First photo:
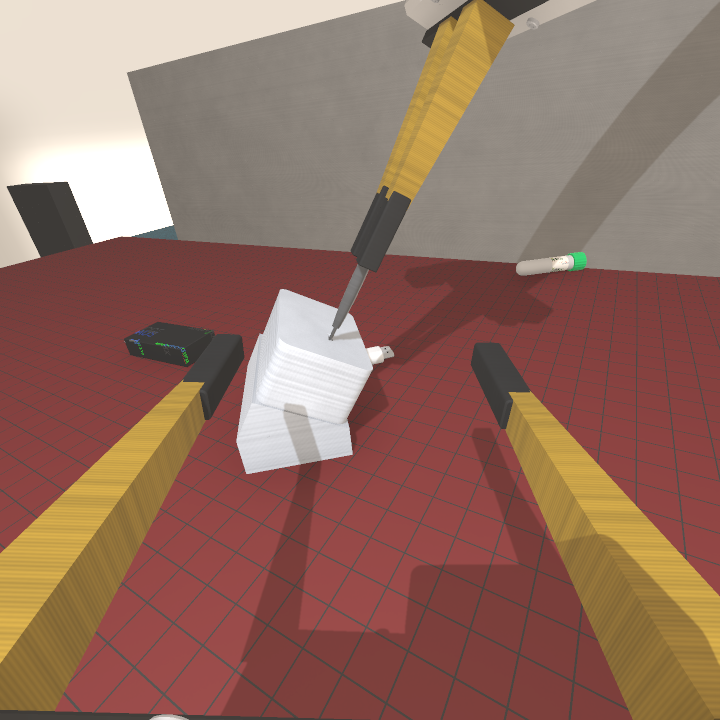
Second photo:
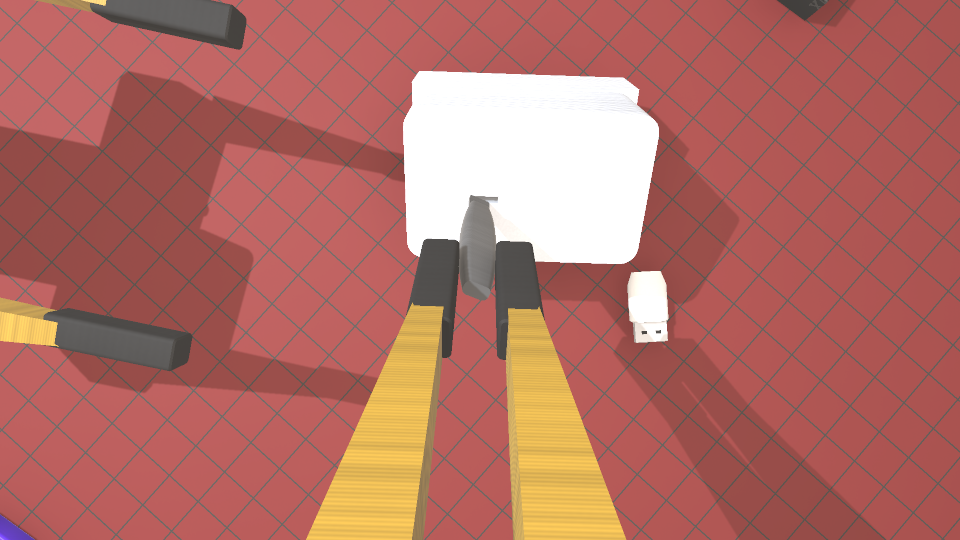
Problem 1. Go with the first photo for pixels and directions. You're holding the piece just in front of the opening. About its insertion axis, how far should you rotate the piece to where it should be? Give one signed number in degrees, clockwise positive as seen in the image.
-22°
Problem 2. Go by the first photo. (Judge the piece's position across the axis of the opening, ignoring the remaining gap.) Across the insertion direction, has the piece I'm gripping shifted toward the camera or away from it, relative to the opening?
It has shifted toward the camera.
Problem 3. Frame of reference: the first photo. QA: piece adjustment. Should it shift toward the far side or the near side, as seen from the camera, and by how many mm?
Far side, 2 mm
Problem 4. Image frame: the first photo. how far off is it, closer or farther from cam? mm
closer, 2 mm
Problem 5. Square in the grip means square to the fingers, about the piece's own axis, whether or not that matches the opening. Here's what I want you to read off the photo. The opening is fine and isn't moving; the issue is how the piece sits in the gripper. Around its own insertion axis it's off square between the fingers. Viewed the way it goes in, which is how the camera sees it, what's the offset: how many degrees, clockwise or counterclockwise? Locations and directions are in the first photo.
22 degrees clockwise
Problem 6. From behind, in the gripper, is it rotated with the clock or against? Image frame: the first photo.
with
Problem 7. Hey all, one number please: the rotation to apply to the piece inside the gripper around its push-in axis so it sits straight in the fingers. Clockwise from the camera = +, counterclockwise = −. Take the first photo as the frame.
-22°
